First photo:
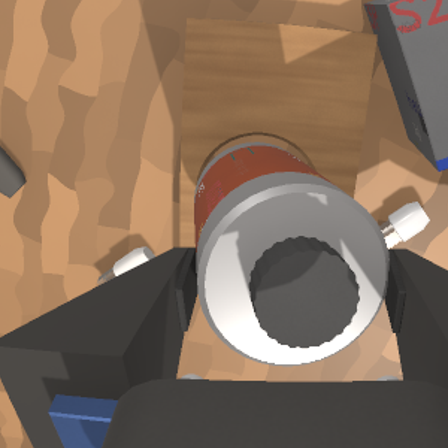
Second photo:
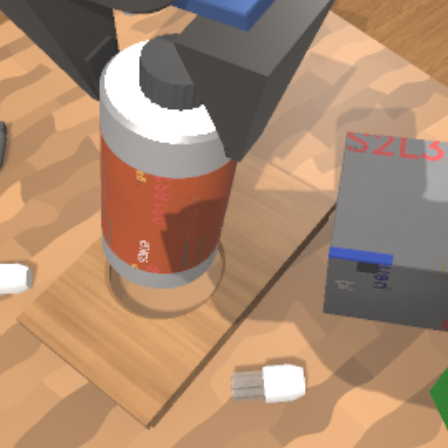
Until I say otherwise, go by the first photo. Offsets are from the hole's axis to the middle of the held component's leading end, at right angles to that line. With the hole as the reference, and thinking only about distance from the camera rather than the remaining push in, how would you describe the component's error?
Closer to the camera than the target
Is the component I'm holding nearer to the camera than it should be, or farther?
It's nearer than it should be.
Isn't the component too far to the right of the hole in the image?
No
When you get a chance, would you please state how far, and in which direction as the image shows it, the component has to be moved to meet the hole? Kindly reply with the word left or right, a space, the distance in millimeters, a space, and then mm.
right 1.4 mm
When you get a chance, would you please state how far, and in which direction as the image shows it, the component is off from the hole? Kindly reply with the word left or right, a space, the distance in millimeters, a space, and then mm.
left 1.4 mm
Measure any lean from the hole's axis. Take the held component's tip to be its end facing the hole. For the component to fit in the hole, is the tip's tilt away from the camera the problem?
Yes
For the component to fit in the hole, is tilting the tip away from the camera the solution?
No
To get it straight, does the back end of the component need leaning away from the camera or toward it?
Away from the camera
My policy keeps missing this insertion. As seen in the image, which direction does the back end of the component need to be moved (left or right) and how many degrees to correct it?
Left, 8 degrees
